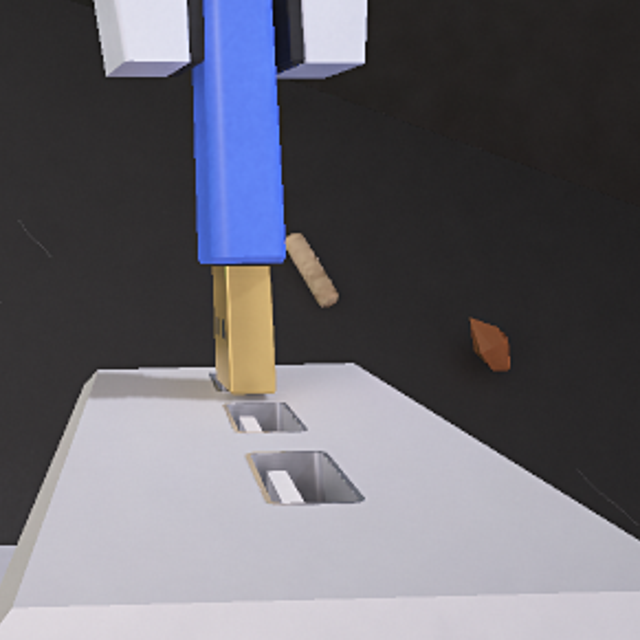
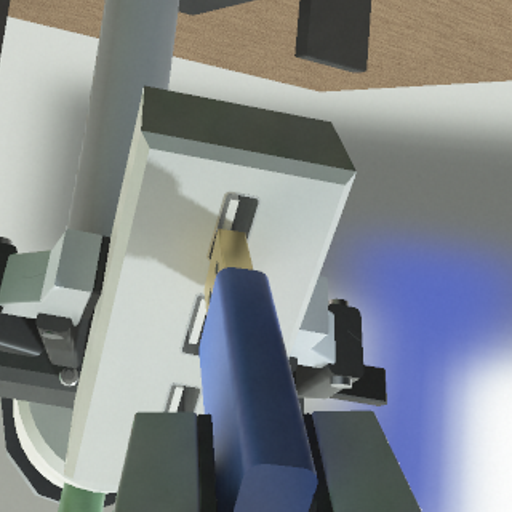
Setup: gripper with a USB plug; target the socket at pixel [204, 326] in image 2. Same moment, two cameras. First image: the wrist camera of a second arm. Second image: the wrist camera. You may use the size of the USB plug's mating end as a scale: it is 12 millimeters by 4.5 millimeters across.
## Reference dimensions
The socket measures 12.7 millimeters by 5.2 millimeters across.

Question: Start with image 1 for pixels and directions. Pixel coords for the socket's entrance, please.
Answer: [262, 416]
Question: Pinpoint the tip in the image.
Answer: [244, 386]
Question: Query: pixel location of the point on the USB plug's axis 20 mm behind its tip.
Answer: [236, 186]
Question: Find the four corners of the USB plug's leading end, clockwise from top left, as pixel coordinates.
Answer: [216, 380], [257, 379], [277, 393], [230, 394]
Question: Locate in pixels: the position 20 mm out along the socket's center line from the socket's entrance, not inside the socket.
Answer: [249, 181]
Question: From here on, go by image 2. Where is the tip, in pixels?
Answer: [224, 261]
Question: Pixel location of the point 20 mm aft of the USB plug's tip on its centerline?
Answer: [239, 356]
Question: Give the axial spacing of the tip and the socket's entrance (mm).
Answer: 0
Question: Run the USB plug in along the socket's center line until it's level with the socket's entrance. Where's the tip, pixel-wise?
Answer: [224, 259]
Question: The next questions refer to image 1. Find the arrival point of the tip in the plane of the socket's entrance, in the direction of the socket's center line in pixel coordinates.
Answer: [245, 390]
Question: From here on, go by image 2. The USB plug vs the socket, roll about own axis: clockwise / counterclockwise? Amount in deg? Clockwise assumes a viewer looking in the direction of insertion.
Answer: 2.3° counterclockwise
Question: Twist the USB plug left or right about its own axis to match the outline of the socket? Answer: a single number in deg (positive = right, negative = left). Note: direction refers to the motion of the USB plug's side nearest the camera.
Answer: 2.3
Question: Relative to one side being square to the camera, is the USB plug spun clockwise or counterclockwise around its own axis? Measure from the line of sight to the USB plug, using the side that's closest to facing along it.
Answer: clockwise
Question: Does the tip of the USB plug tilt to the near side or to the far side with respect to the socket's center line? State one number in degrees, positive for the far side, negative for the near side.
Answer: 1.7
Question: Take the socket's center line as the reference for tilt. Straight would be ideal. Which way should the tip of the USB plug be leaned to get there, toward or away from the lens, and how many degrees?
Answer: Toward the lens, 1.7°
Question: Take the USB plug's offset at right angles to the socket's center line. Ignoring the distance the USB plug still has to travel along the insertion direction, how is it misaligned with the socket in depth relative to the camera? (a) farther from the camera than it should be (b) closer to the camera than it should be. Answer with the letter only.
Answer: b
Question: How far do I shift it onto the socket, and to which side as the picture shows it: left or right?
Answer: 4 mm to the left
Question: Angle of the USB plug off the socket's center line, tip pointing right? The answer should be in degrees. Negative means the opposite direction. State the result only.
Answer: -1.2
